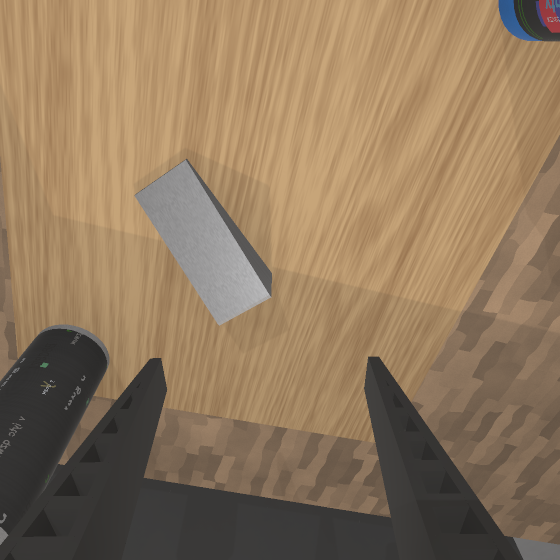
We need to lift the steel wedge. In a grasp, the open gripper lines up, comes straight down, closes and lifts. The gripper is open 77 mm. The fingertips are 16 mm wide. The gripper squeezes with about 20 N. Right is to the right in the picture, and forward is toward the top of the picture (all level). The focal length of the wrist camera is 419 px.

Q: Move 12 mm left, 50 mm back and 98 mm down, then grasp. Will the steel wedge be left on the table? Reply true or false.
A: true
